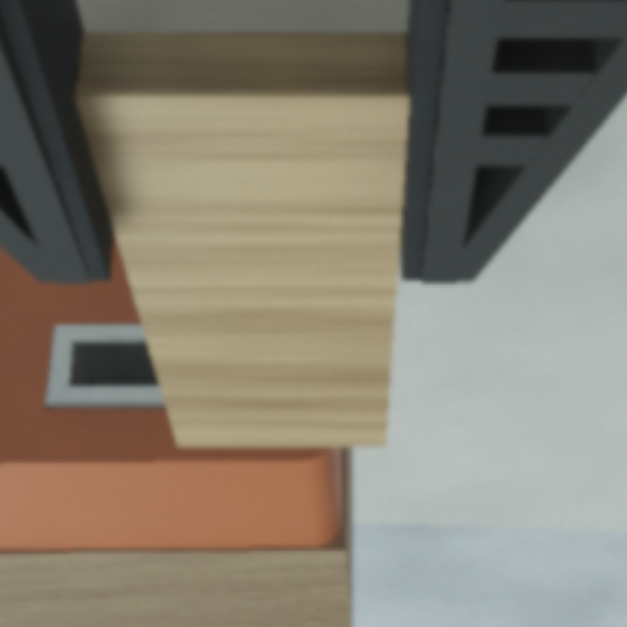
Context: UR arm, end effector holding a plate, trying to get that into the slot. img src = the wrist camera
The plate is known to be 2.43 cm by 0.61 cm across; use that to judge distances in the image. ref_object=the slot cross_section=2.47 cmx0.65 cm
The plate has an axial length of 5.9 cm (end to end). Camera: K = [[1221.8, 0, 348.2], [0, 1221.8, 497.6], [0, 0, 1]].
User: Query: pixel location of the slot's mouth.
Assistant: [165, 362]
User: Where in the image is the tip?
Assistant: [282, 423]
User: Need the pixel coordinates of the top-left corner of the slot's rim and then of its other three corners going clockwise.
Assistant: [72, 341], [262, 339], [260, 382], [68, 385]
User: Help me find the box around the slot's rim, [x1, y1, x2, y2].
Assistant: [68, 339, 262, 385]
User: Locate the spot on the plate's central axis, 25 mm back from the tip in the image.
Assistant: [270, 308]
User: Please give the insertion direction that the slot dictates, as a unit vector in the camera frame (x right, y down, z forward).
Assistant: [0.02, 0.42, 0.91]
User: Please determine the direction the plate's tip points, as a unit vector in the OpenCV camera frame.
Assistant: [0.00, 0.40, 0.92]
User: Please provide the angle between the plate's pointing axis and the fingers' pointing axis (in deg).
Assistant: 0
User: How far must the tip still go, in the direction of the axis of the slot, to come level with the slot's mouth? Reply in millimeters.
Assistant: 8.7 mm
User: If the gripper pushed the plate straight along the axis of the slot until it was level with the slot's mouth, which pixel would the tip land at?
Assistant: [287, 456]
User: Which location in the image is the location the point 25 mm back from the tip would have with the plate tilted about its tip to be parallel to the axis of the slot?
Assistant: [264, 304]
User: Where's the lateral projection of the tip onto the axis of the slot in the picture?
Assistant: [154, 325]
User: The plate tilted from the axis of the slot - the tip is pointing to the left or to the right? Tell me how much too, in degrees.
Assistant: 1 degree left
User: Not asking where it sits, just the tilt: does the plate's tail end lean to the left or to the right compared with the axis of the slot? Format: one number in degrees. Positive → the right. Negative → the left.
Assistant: 1
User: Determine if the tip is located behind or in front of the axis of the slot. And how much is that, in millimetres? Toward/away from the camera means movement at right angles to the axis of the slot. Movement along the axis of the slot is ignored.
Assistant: 17.3 mm in front
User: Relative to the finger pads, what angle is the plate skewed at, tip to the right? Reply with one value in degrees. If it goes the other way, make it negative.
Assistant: 0
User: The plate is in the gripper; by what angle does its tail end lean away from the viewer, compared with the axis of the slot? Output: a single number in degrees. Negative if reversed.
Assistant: -1
